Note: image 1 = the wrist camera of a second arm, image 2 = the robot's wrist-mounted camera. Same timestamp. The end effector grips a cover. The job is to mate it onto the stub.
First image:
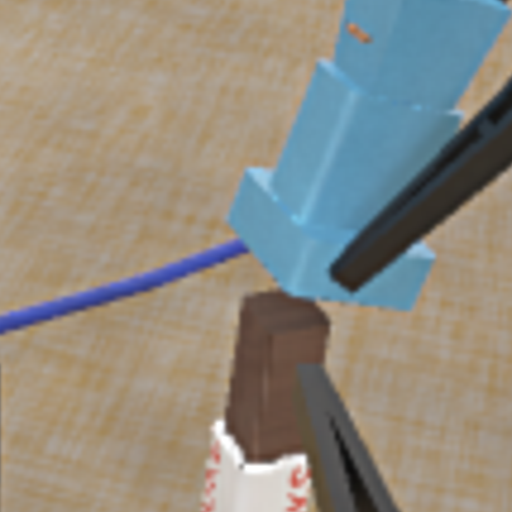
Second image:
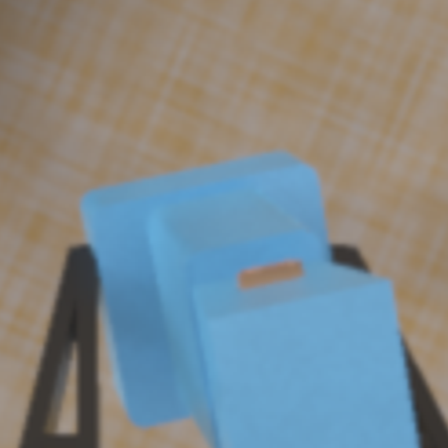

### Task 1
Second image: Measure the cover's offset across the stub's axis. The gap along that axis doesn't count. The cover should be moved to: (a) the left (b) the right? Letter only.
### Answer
b

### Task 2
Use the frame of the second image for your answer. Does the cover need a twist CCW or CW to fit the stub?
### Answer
It needs a 3.0° twist CCW.

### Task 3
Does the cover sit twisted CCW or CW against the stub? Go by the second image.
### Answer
It sits twisted 3.0° CW.

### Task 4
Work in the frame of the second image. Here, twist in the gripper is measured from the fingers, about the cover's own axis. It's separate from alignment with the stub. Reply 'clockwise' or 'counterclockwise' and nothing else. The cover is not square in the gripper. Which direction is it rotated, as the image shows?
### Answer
counterclockwise

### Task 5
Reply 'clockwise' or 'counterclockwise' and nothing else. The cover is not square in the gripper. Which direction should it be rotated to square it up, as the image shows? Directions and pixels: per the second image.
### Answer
clockwise

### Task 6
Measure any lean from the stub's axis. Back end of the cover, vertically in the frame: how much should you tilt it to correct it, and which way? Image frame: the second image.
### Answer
15.7°, up

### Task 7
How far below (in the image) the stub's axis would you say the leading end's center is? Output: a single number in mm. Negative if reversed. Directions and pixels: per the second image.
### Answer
3.2

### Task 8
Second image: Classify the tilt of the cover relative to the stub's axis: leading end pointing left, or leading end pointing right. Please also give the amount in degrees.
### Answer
Left, 6.8 deg

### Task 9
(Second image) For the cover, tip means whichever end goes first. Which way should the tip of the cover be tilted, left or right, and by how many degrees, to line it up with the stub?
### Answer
Right, 6.8 degrees

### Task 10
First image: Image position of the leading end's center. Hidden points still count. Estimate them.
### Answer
(318, 265)

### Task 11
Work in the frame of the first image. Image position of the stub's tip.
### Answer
(286, 309)

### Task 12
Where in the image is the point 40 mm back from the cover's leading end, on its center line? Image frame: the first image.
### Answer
(424, 5)

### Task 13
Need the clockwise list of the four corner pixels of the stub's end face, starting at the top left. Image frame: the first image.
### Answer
(239, 296), (301, 284), (334, 323), (271, 336)

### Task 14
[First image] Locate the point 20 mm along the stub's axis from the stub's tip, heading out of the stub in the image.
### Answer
(305, 191)

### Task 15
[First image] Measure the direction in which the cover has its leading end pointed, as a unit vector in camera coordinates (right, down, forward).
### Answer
[-0.30, 0.86, 0.40]

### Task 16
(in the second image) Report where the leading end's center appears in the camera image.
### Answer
(205, 275)

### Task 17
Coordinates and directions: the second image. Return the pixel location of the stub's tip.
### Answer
(209, 248)

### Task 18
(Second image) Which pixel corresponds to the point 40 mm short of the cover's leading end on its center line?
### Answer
(306, 398)

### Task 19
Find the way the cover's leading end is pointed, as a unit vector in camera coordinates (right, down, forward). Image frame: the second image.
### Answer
[-0.12, -0.15, 0.98]

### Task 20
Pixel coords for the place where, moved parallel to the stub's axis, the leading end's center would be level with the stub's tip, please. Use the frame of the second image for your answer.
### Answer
(199, 278)

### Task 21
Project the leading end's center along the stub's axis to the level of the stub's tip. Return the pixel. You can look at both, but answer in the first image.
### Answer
(309, 313)

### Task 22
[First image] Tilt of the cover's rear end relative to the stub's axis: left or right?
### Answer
Right

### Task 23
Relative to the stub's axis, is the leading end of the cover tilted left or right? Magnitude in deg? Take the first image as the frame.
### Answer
Left, 12.6 deg
